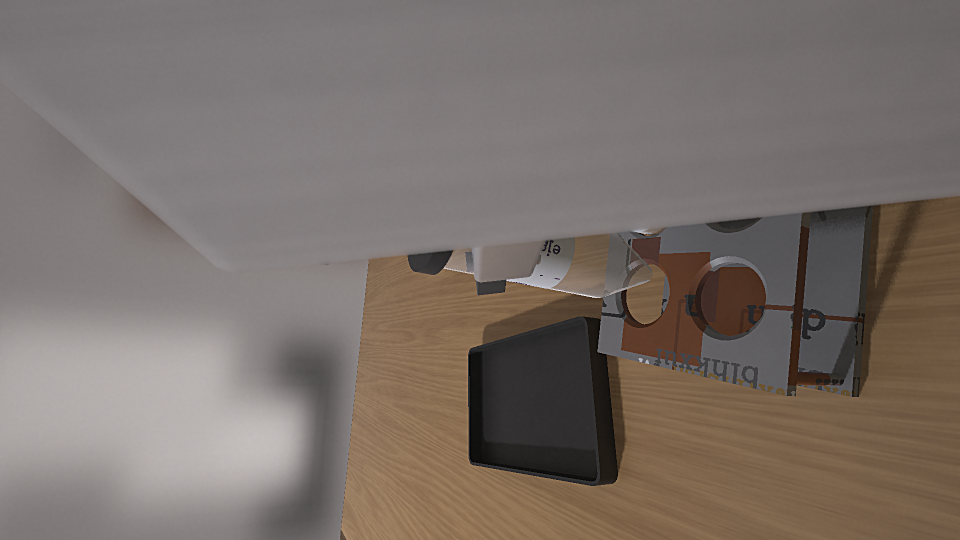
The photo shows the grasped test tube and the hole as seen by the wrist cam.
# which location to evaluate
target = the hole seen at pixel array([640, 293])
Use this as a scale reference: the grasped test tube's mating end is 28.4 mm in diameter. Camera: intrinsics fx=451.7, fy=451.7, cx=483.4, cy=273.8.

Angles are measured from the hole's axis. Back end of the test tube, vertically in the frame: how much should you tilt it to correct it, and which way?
2°, down
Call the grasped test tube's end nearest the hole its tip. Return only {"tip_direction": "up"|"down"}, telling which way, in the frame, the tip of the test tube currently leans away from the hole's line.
{"tip_direction": "down"}
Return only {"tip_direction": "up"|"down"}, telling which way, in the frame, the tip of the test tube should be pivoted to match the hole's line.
{"tip_direction": "up"}
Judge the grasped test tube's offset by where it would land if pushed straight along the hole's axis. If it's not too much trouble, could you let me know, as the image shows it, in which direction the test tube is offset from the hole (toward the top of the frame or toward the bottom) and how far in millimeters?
Toward the top of the frame, 8.8 mm
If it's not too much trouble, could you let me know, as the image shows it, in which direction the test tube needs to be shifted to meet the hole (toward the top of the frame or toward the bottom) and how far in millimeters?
Toward the bottom of the frame, 8.8 mm
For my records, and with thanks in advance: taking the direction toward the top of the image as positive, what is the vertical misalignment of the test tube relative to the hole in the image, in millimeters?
+8.8 mm
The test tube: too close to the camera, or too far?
Too close
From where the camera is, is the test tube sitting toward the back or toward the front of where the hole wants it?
front
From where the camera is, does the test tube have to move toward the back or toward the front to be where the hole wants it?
back
